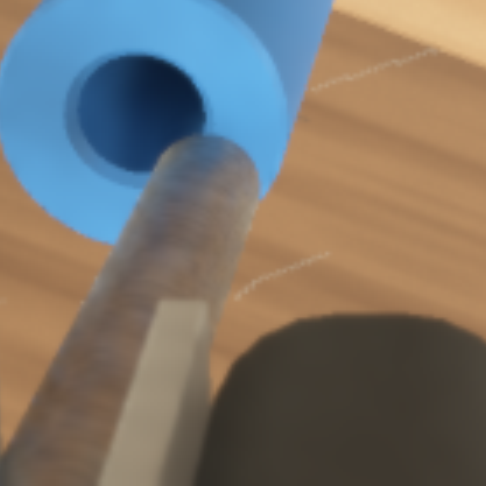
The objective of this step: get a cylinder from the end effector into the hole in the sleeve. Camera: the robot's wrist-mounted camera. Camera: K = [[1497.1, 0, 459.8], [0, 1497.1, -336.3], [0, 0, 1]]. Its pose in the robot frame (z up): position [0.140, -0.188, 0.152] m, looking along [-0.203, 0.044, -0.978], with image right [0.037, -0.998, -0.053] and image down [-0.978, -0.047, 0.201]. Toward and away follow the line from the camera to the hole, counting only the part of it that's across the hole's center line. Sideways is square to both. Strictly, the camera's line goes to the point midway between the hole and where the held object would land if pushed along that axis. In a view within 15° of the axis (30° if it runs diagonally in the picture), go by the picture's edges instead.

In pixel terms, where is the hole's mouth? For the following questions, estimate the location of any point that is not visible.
(138, 119)
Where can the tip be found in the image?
(206, 187)
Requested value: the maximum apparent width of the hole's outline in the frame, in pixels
131
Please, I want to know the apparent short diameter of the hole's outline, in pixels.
117
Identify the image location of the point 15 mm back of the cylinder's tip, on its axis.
(152, 312)
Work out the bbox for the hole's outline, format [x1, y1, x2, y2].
[74, 59, 203, 179]
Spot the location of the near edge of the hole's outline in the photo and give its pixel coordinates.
(163, 65)
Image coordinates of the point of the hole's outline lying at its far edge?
(114, 172)
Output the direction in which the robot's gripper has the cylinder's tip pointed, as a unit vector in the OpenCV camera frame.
[-0.01, -0.04, 1.00]
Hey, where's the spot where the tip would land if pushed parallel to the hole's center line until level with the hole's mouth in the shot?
(219, 153)
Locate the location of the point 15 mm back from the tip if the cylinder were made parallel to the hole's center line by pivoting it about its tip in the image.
(135, 362)
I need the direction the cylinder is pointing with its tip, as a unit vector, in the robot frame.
[-0.17, 0.05, -0.98]
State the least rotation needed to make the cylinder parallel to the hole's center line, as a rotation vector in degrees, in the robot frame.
[-3, -10, 0]
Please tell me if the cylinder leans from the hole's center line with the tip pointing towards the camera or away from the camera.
Away
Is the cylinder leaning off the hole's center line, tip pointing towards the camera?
No
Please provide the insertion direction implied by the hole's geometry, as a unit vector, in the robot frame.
[0.00, 0.00, -1.00]
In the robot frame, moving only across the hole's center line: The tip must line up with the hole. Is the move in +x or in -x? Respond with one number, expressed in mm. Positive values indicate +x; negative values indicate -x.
1.9
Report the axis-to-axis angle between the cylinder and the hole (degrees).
10.1
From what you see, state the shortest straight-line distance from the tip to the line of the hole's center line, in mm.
5.1
